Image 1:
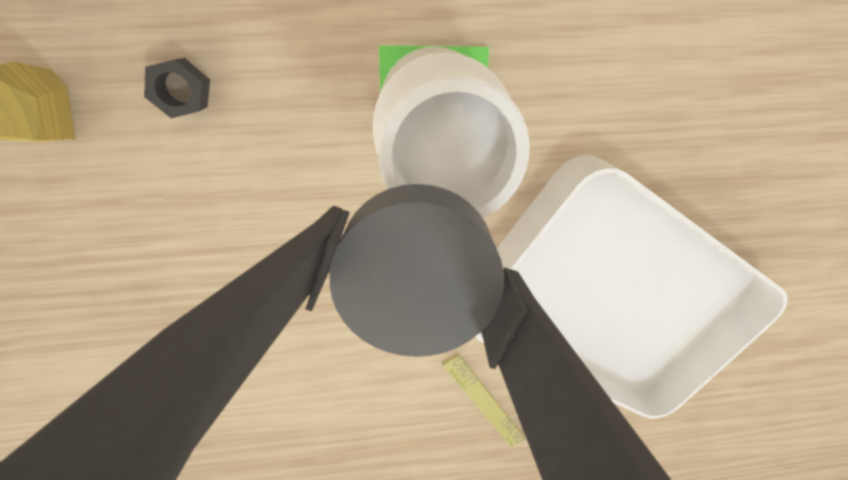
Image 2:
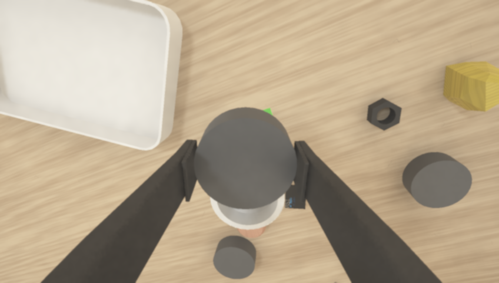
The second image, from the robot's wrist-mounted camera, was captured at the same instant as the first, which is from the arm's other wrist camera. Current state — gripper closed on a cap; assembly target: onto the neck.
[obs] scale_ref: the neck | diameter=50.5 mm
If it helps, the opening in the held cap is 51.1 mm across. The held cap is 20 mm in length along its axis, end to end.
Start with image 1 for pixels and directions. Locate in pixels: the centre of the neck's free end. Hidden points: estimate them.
(454, 157)

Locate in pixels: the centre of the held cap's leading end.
(417, 257)

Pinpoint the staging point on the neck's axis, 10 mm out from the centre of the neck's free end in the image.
(458, 165)

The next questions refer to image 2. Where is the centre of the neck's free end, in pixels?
(247, 199)

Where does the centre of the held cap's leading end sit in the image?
(245, 150)

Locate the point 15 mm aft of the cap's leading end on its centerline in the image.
(245, 162)

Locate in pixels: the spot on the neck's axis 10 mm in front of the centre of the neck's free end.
(246, 208)

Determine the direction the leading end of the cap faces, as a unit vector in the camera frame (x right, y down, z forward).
[-0.01, -0.38, 0.93]

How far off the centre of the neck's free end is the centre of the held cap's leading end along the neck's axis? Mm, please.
5 mm

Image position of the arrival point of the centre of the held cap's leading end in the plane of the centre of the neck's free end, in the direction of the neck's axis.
(246, 148)

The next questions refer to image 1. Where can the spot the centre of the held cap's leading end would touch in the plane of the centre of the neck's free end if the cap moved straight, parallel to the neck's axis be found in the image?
(416, 251)

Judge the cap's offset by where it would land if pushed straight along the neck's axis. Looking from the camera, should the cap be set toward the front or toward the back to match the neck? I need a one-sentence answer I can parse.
It should be set toward the front.

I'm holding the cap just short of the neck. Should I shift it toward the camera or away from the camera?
I should shift it toward the camera.

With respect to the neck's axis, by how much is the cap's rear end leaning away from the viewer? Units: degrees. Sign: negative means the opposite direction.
-4

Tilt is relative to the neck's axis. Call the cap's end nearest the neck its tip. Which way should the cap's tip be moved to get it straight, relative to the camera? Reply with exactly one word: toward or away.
toward

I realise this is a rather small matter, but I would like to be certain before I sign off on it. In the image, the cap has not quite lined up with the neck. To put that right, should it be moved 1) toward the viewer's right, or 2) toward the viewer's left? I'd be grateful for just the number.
1

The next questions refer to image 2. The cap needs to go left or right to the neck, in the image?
Right

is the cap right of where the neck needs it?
no

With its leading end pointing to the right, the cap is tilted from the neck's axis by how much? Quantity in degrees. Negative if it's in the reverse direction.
-3

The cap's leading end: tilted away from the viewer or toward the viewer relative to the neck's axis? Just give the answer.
toward

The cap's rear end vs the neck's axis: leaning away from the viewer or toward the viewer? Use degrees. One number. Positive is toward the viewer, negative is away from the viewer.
-2
